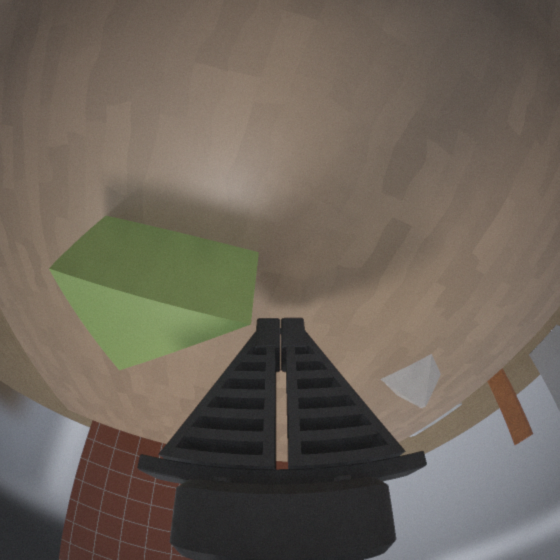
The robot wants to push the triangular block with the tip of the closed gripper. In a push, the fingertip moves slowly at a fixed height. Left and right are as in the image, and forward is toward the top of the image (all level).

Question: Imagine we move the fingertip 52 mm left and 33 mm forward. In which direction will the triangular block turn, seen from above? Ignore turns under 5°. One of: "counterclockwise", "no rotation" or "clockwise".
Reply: counterclockwise

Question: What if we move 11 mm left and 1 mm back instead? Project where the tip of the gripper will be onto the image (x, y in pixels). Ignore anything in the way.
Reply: [257, 333]

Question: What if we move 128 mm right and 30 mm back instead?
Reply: [468, 349]

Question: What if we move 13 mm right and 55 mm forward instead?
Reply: [318, 223]
